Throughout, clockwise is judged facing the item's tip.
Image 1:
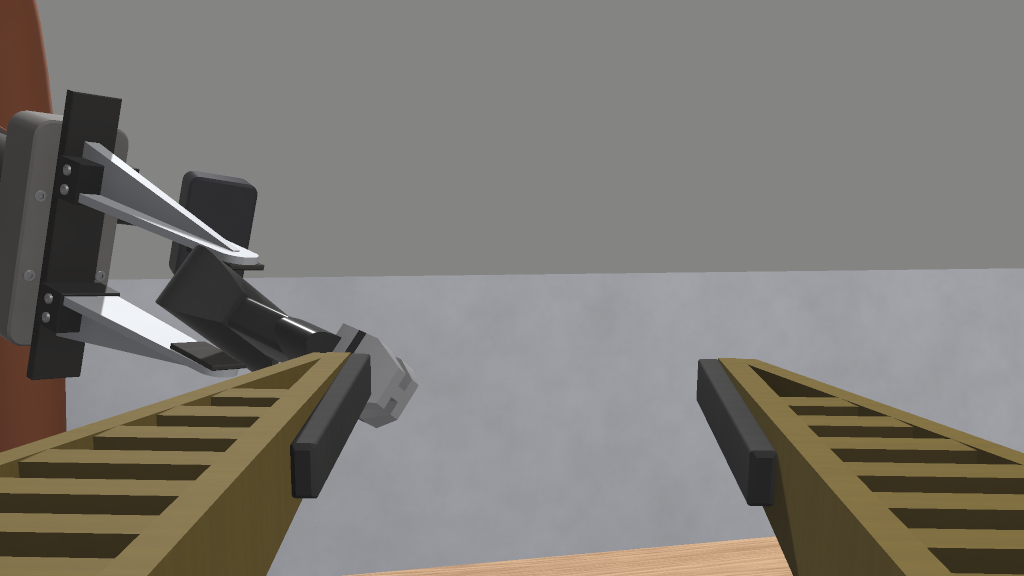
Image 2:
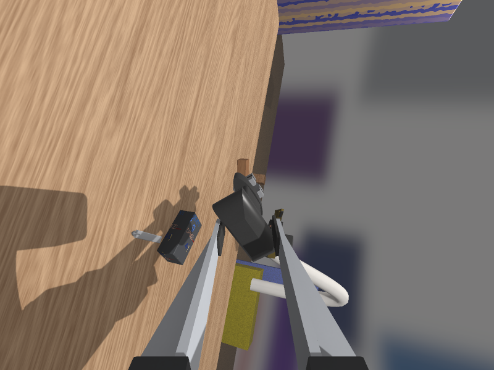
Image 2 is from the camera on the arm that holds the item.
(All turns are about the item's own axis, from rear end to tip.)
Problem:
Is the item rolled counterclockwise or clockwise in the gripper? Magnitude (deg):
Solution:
31° clockwise

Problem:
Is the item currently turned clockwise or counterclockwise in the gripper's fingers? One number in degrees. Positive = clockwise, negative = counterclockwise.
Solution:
31
